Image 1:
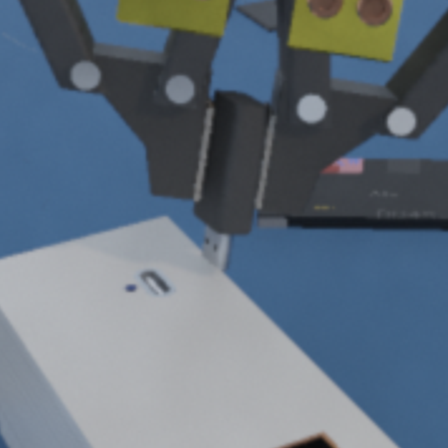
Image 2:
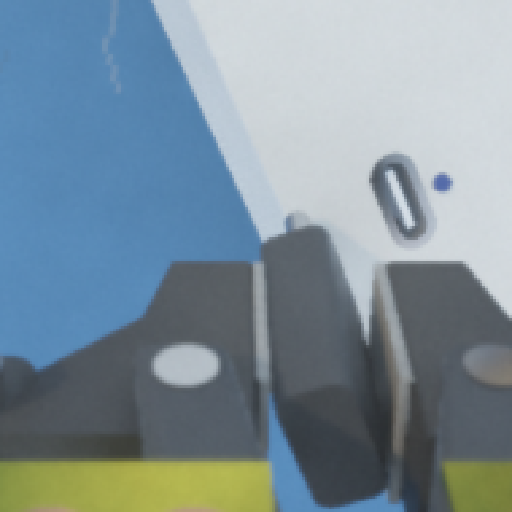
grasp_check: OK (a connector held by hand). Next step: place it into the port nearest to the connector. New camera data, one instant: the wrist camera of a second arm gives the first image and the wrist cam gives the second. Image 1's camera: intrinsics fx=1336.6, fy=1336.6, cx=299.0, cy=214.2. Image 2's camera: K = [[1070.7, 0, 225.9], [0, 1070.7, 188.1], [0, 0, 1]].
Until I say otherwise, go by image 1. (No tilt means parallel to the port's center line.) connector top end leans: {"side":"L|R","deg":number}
{"side":"R","deg":12.6}
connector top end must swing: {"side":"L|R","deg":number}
{"side":"L","deg":12.6}
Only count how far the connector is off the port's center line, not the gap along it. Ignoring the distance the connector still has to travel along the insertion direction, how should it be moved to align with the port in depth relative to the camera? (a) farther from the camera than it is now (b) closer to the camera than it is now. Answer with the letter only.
b
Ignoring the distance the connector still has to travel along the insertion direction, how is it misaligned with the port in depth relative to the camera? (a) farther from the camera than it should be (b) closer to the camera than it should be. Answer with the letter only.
a
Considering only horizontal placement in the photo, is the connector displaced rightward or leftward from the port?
It's displaced rightward.
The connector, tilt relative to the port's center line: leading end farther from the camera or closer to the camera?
Closer
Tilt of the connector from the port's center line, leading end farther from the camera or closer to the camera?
Closer
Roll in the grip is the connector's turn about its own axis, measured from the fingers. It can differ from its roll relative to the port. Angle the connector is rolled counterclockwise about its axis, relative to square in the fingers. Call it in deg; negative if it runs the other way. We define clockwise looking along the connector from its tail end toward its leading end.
20.4
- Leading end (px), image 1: [214, 262]
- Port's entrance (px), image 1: [154, 282]
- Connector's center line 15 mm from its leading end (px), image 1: [228, 179]
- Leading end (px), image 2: [306, 244]
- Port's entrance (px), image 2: [403, 201]
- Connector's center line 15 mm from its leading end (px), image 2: [318, 335]
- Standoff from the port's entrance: 1 mm
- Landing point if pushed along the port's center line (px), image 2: [303, 240]
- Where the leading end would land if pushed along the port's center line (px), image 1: [215, 268]
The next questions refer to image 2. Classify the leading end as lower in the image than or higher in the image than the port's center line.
Lower
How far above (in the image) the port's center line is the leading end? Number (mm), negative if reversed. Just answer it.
-3
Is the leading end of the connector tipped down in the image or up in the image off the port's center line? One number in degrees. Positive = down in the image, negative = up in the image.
-11.4
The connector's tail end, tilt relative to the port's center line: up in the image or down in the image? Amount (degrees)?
11.4 degrees down
